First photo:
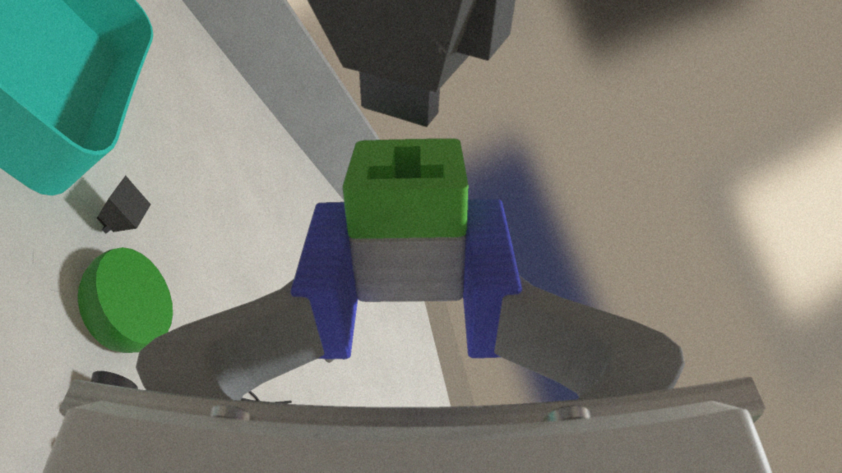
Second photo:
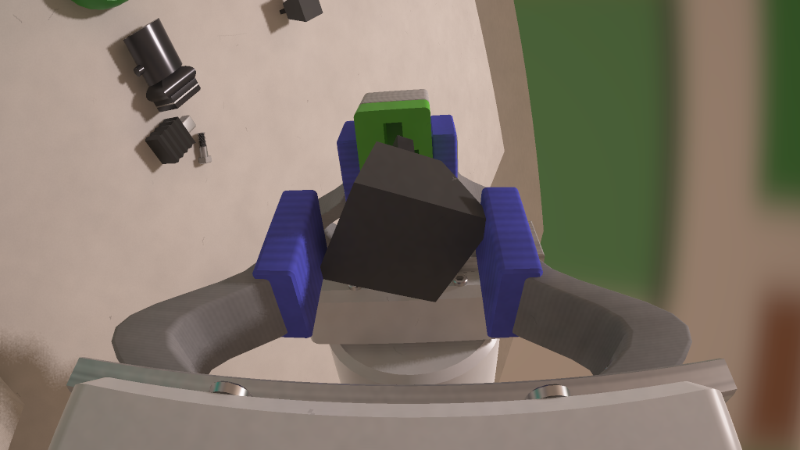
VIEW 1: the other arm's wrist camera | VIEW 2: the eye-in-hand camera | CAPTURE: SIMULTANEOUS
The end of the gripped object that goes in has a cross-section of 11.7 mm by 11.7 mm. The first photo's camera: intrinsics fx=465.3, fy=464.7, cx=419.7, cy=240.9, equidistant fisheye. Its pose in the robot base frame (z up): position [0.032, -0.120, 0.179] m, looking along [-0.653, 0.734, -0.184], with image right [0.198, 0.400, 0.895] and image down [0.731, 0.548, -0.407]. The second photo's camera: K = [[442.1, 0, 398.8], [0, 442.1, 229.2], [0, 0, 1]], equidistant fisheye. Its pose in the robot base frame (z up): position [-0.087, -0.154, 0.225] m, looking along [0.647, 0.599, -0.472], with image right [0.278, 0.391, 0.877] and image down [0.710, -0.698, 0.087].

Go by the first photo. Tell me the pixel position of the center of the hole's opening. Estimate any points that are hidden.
(406, 161)
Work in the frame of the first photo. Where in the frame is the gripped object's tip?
(410, 99)
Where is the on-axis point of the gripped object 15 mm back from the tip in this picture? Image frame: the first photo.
(412, 16)
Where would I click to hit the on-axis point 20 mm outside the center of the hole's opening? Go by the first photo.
(402, 46)
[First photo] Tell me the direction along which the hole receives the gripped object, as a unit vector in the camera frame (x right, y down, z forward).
[0.02, 0.81, 0.58]
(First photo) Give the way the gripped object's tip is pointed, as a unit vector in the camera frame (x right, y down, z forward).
[-0.03, 0.62, 0.78]
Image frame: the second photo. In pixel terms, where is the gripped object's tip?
(396, 155)
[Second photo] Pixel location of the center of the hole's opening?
(394, 145)
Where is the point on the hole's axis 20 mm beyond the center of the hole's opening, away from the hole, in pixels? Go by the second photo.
(390, 175)
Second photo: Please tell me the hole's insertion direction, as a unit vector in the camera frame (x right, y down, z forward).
[0.04, -0.50, 0.87]
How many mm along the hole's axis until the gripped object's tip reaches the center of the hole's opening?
10.7 mm
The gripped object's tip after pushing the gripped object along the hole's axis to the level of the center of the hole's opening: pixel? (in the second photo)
(397, 141)
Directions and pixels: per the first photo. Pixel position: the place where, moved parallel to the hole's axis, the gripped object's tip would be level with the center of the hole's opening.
(412, 158)
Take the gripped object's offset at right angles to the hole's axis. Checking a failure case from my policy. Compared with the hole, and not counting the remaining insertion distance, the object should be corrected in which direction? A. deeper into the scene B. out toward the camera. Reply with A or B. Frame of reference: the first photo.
B
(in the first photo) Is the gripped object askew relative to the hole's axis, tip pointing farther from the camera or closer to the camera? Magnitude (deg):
farther, 16°
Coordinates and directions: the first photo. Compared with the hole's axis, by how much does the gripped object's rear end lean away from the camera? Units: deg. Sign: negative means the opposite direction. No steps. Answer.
-16
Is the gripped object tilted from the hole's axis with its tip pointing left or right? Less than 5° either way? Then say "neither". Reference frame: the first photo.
neither
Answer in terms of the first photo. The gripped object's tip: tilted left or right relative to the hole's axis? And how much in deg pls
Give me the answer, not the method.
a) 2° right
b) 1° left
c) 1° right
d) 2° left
d
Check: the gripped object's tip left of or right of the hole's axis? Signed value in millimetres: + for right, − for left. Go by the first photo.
1.1
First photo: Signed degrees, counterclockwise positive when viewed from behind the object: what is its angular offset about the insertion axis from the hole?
-26
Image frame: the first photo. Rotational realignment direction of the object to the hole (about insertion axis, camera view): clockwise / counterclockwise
counterclockwise
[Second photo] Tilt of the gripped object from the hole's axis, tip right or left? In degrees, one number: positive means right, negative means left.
-6
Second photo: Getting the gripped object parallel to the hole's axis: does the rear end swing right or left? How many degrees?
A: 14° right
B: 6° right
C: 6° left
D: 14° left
C
